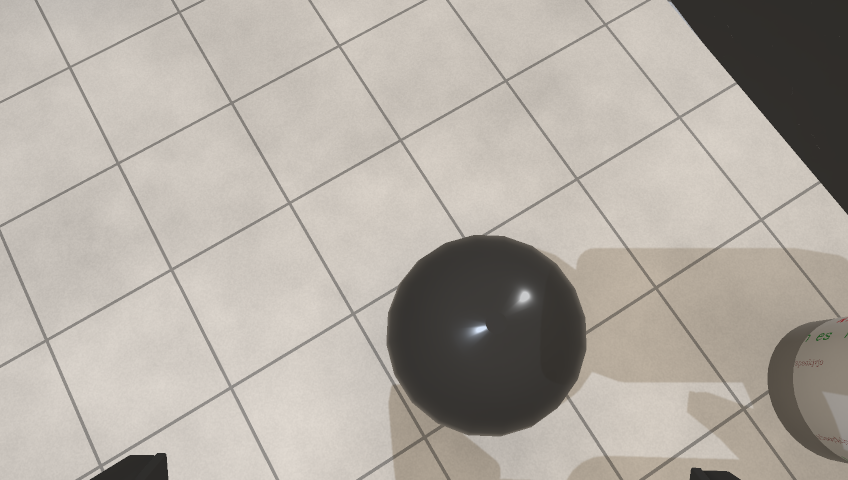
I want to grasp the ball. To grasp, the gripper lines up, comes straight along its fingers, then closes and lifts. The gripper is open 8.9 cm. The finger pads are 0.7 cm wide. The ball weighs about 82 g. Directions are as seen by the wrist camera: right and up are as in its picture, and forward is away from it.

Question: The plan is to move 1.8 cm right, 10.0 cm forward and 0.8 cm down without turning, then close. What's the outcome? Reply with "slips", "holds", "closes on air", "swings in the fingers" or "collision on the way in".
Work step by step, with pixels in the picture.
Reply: Open fingertips: (349, 374) and (600, 380)
Their height above the table: 1.3 cm
Way in: clear.
The fingers overlap it by 3.8 cm from their tips.
They meet a corner or a slope.
That's too steep for friction to hold.
Answer: slips

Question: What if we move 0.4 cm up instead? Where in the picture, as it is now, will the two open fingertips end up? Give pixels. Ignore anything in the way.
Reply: (168, 447) and (688, 461)

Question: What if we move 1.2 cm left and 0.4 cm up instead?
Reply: (99, 446) and (617, 460)

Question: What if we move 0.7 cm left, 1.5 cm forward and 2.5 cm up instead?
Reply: (169, 311) and (613, 321)

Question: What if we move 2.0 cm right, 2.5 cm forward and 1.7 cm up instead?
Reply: (315, 342) and (725, 352)

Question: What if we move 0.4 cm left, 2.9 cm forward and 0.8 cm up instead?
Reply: (211, 380) and (607, 390)

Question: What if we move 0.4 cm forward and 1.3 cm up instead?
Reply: (178, 391) and (677, 404)

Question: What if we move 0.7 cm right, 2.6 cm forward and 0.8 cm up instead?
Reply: (255, 386) and (662, 396)
